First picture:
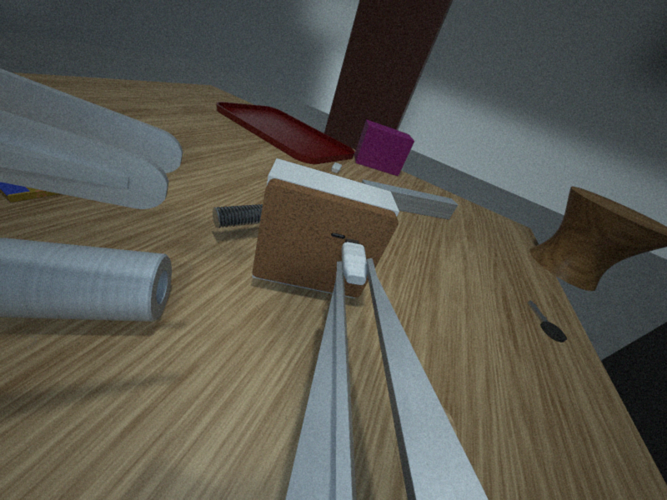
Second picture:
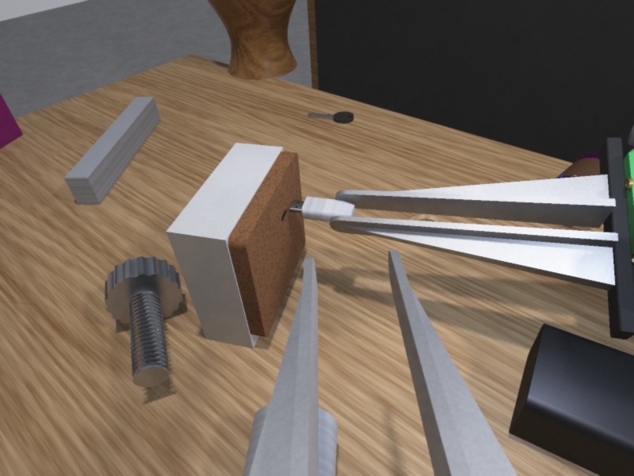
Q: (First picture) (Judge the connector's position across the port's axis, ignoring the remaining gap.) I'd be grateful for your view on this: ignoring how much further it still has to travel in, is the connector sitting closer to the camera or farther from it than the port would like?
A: farther
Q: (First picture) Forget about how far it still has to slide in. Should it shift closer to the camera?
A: Yes
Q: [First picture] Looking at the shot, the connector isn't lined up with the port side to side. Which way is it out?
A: Right
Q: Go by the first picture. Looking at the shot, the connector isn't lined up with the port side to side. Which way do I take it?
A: Left
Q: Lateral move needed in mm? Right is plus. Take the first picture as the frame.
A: -8 mm
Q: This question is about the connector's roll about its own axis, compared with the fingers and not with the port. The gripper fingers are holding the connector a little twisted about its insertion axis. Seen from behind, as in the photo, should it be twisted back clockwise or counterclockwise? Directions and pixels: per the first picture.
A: Counterclockwise
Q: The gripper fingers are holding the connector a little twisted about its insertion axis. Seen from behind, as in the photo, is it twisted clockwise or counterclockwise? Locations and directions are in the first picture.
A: Clockwise
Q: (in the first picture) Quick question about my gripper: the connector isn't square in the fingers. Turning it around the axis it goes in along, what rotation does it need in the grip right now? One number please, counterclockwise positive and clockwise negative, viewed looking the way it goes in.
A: 20°
